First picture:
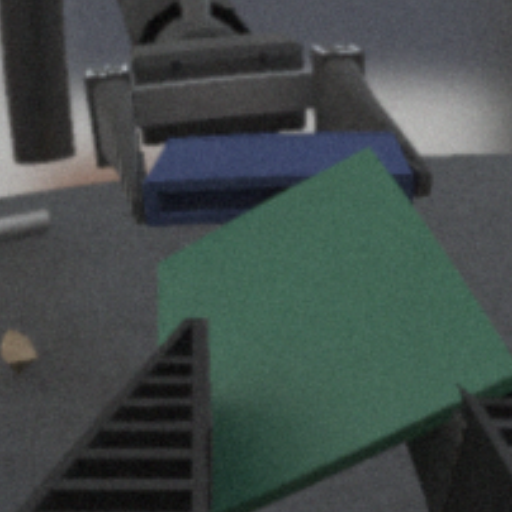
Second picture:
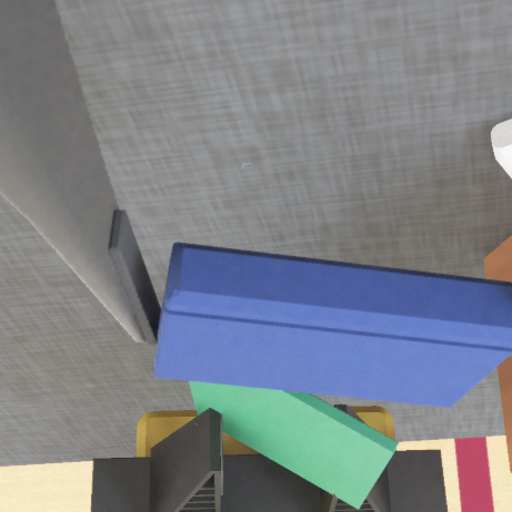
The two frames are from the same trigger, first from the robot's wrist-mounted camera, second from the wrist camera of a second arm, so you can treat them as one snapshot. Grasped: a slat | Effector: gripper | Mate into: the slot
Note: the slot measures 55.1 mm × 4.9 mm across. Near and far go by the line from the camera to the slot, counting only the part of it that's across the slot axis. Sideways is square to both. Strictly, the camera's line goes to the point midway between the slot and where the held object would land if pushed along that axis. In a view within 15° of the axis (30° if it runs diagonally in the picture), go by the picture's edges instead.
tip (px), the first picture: x=264, y=209
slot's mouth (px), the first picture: x=277, y=199
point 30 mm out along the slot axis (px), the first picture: x=274, y=250
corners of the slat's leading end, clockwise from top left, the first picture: x=158, y=263, x=369, y=146, x=374, y=156, x=164, y=271
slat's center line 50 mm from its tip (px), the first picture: x=301, y=333
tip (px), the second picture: x=285, y=386
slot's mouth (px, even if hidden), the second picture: x=306, y=365
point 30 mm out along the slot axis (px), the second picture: x=281, y=408
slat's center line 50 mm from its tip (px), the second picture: x=281, y=435
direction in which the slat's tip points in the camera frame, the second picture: [0.01, -0.40, -0.92]
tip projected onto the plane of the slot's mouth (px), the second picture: x=293, y=370
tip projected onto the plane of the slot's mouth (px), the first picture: x=265, y=193

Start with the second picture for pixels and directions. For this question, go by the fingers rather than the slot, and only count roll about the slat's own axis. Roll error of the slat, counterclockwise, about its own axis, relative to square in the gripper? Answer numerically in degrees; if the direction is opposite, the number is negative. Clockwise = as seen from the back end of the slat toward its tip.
32

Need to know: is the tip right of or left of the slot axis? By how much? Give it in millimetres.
left, 1.7 mm

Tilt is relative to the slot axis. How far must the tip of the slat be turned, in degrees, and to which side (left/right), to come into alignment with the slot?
6 degrees, right

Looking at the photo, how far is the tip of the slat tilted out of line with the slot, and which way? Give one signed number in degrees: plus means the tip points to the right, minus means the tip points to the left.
-6°

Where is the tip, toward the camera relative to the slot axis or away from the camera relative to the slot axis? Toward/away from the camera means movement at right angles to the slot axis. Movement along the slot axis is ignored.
toward

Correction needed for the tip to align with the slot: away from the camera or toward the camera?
away

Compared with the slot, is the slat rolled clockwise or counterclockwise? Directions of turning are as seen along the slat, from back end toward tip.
counterclockwise

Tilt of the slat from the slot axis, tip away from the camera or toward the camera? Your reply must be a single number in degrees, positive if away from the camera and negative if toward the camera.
-7

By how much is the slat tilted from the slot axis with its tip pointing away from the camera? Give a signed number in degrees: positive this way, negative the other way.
-7

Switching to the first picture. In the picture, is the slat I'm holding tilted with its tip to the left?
Yes
